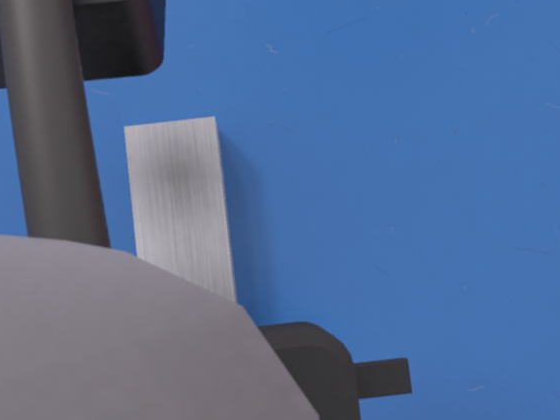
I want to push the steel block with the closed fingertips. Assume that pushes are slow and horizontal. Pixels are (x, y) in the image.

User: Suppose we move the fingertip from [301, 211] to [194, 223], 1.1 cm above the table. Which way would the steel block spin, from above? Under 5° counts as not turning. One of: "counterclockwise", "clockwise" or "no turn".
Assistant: no turn
